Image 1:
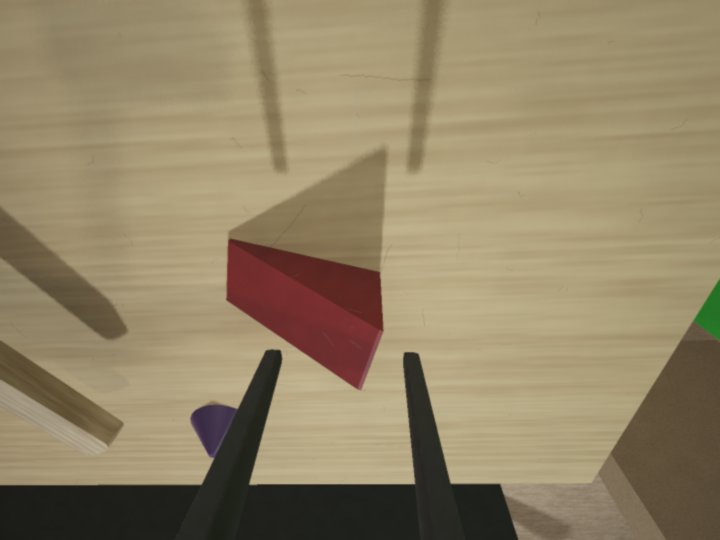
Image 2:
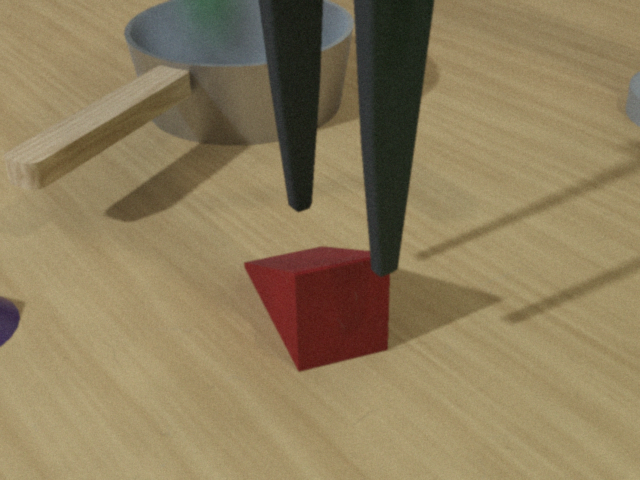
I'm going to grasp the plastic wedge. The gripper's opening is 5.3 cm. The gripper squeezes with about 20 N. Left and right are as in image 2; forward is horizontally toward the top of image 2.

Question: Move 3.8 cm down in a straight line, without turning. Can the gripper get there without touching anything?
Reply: No
